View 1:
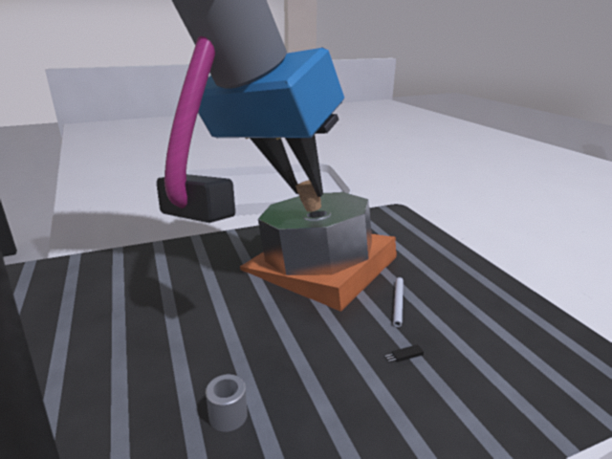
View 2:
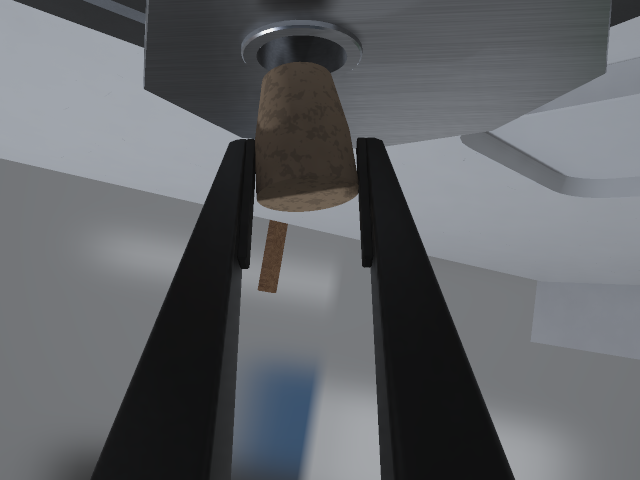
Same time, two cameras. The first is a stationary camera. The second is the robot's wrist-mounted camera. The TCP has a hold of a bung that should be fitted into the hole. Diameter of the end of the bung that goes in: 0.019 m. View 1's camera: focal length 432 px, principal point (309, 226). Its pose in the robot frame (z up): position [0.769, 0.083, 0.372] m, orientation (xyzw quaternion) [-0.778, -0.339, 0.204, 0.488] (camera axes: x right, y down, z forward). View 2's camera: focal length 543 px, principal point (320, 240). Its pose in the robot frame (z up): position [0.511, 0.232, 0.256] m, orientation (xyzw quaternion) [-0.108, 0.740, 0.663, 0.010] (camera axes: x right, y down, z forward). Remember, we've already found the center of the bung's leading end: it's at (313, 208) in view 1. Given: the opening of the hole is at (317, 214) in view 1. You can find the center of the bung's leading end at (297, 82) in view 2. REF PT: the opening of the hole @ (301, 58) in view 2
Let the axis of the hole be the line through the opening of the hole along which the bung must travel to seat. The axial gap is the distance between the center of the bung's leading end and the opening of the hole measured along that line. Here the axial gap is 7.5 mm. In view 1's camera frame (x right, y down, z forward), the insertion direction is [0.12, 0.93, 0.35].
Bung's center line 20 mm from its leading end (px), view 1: (307, 188)
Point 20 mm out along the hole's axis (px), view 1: (314, 193)
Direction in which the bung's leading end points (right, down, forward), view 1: [0.27, 0.88, 0.38]
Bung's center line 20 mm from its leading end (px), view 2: (306, 172)
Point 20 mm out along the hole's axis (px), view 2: (302, 147)
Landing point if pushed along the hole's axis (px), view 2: (297, 47)
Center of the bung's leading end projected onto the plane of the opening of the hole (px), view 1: (314, 215)
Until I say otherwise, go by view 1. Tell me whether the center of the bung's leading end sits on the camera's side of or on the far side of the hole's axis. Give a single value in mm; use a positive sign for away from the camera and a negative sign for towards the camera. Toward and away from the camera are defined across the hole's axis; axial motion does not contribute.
-4.2
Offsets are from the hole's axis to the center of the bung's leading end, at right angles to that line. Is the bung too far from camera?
No
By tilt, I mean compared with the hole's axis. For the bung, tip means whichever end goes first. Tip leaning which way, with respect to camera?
Away from the camera.
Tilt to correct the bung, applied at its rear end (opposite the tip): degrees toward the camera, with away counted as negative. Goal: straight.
-2.4°
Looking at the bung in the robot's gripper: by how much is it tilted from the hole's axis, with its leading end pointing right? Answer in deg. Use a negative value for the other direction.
8.8
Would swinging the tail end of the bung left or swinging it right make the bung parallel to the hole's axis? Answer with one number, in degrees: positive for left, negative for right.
-8.8
